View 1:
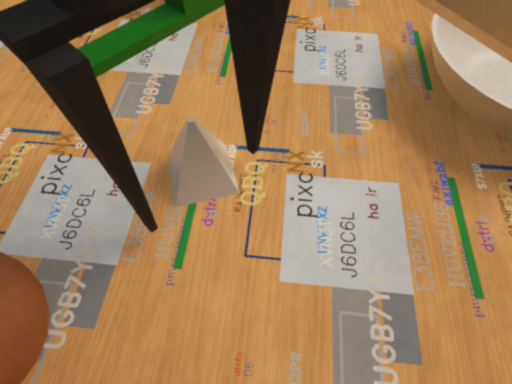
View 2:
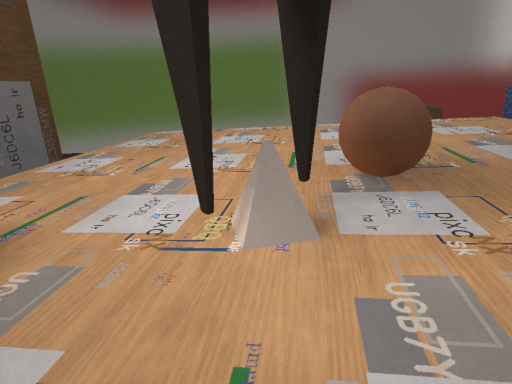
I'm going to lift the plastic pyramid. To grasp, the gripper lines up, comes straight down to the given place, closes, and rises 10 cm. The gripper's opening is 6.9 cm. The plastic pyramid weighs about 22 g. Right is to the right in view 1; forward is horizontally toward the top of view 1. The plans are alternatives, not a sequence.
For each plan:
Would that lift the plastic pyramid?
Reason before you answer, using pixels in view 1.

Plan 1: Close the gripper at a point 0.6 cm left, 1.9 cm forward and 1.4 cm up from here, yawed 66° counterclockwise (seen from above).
Open fingertips: (179, 104) and (214, 193)
Their height above the table: 2.7 cm
Way in: clear.
The fingers overlap it by 2.0 cm from their tips.
Width at the pads: 1.7 cm
Once gripped, the pads press on it about 20° from head-on.
Weight: about 22 g
Center of mass: (199, 161), 0.1 cm horizontally from the middle of where it's gripped
The pads can hold that.
Answer: Yes

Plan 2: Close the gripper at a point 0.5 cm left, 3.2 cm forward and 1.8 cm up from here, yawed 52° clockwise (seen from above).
Open fingertips: (138, 116) and (258, 128)
Their height above the table: 3.1 cm
Way in: clear.
Between the pads: nothing. They close 0.2 cm to the side of it.
Answer: No

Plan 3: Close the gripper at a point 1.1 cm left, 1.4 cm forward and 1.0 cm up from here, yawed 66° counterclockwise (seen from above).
Open fingertips: (170, 114) and (203, 205)
Their height above the table: 2.3 cm
Way in: clear.
The fingers overlap it by 1.6 cm from their tips.
Width at the pads: 2.1 cm
Once gripped, the pads press on it about 20° from head-on.
Weight: about 22 g
Center of mass: (199, 161), 0.7 cm horizontally from the middle of where it's gripped
The pads can hold that.
Answer: Yes

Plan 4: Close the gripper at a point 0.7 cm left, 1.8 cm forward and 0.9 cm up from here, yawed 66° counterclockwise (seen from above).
Open fingertips: (178, 109) and (212, 198)
Their height above the table: 2.3 cm
Way in: clear.
The fingers overlap it by 2.4 cm from their tips.
Width at the pads: 2.1 cm
Once gripped, the pads press on it about 20° from head-on.
Weight: about 22 g
Center of mass: (199, 161), 0.2 cm horizontally from the middle of where it's gripped
The pads can hold that.
Answer: Yes

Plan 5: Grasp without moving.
Open fingertips: (155, 225) and (250, 152)
Their height above the table: 1.3 cm
Way in: clear.
The fingers overlap it by 1.0 cm from their tips.
They meet a corner or a slope.
That's too steep for friction to hold.
Answer: No

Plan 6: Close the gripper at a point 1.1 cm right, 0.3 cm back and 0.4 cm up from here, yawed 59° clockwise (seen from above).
Open fingertips: (165, 174) and (288, 199)
Their height above the table: 1.8 cm
Way in: clear.
The fingers overlap it by 0.5 cm from their tips.
They only catch its edge, so the first finger pushes it aside.
Answer: No
